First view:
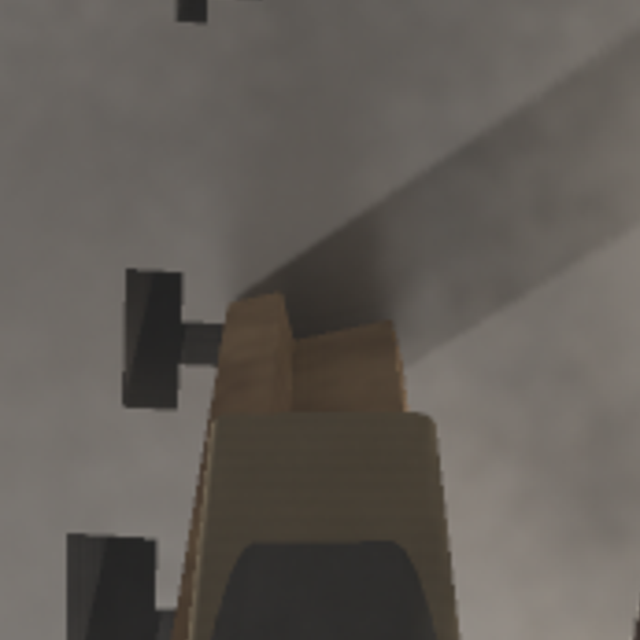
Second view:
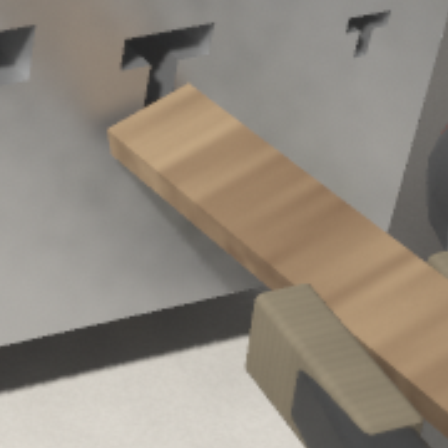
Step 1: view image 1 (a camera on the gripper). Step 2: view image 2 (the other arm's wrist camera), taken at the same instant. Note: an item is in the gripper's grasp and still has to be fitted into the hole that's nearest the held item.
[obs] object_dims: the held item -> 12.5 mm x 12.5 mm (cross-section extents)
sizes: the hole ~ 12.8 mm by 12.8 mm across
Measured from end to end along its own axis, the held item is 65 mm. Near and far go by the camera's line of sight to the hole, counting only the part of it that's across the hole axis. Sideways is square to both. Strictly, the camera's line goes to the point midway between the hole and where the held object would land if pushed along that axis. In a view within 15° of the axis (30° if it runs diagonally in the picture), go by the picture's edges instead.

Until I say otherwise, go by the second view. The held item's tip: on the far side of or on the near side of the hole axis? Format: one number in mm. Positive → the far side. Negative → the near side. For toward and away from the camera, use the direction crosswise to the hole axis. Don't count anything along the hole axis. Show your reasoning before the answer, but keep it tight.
The second view: tip at (153, 142), hole at (162, 74)
The first view: tip at (321, 356), hole at (202, 344)
Let g be the gap along the axis, d the offset away from the second view's camera, and s the offset downward in the second view
s ≈ 6.8 mm
In the second view it looks 5.3 mm out along the axis: 0.71 g + 0.71 d - 0.01 s = 5.3
In the first view it looks -0.4 mm out along the axis: 0.47 g - 0.67 d + 0.57 s = -0.4
Solving: g = 0.7 mm, d = 6.9 mm
So: 6.9
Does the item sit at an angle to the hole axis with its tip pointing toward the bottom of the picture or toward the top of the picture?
down
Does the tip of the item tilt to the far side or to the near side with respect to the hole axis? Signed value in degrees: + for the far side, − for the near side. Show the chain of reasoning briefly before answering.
Tip at (153, 142)
50 mm back along its center line: (423, 362)
If it were straight, that would be at (387, 374)
The difference has a component of 16.2 px to the far side
At about 5.33 px/mm, that's 16.2 / 5.33 = 3.0 mm
Its back end leans asin(3.0 / 50) = 3° that way, so its tip points to the near side
So: -3
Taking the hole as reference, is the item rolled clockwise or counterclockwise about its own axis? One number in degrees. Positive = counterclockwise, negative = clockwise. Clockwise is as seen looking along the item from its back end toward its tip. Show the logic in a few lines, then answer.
Across its tip, its midline runs from (113, 165) to (193, 119)
Matched to the hole, that would run from (113, 153) to (193, 131)
So it's rolled about 18° counterclockwise
So: 18
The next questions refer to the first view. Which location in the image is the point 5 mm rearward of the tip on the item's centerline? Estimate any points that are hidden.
(321, 381)
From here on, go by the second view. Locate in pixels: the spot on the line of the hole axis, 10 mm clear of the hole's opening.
(204, 114)
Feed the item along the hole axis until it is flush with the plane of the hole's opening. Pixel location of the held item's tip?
(150, 139)
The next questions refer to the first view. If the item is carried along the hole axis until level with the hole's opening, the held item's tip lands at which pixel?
(321, 352)
